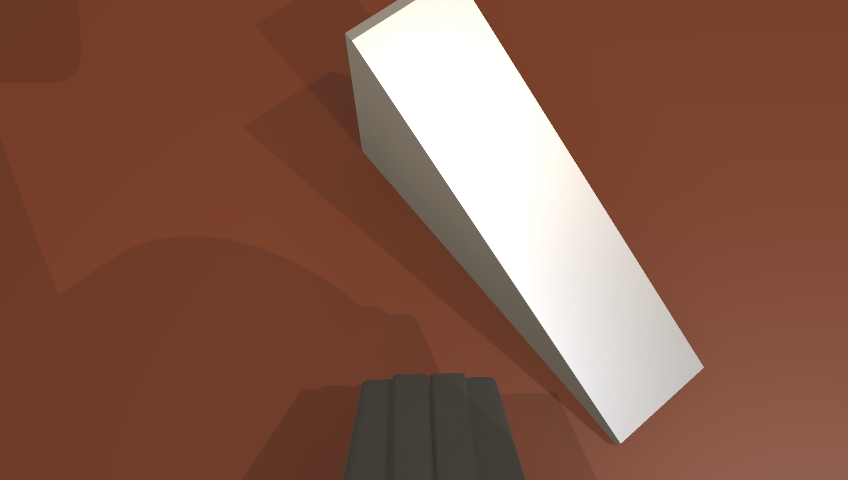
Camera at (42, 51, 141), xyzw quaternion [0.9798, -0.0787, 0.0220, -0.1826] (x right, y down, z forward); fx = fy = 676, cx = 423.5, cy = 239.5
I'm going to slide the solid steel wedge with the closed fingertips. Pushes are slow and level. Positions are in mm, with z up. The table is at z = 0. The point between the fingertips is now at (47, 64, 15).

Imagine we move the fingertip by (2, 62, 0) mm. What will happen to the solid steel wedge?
It slides, and turns clockwise by about 15° (seen from above).

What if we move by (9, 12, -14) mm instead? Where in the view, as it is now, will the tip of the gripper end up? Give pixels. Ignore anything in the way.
(461, 361)
